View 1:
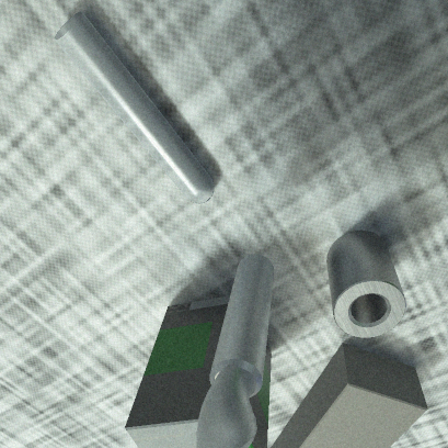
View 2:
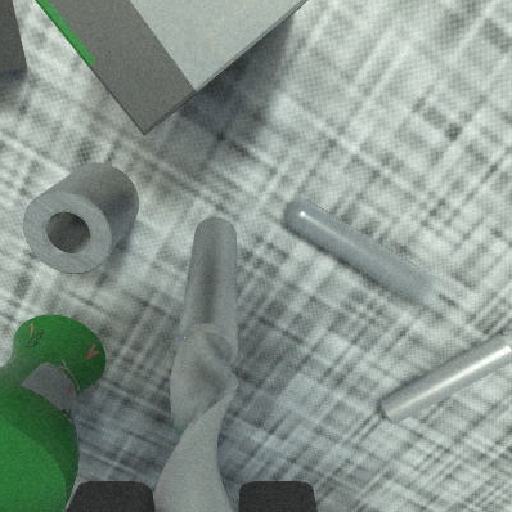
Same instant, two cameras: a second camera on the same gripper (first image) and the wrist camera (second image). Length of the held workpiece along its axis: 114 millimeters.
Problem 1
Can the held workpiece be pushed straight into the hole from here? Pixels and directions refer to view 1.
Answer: No. Swing the held workpiece's rear end 4.7° away from the camera, pivoting on its leading end. Move the held workpiece 33 mm right and 20 mm away from the camera. Then guide it straight in.
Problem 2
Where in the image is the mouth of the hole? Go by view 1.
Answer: (369, 310)
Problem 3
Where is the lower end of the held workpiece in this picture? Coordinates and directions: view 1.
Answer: (256, 269)
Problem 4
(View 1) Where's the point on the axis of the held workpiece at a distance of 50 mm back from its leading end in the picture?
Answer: (236, 379)
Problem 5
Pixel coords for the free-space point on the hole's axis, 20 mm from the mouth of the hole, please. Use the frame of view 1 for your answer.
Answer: (379, 352)
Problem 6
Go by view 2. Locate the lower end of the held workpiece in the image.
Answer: (215, 235)
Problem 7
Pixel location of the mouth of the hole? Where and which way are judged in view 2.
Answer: (67, 234)
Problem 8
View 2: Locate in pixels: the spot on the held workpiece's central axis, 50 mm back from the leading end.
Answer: (207, 348)
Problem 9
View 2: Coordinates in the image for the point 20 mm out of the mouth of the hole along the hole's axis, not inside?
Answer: (37, 263)
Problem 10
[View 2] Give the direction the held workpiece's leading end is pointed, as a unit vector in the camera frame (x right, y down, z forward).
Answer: [-0.05, -0.53, 0.85]
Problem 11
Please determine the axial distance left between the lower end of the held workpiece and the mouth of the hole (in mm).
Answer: 2 mm
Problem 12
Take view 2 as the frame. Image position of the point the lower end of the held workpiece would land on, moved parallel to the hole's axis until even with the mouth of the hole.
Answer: (216, 233)
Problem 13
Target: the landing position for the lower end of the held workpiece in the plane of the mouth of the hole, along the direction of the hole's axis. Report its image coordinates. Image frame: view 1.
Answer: (256, 266)
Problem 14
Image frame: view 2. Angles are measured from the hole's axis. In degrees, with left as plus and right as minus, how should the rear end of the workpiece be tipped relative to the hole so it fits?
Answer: +3.1°
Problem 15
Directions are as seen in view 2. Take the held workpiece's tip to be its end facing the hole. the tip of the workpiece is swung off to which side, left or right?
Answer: left
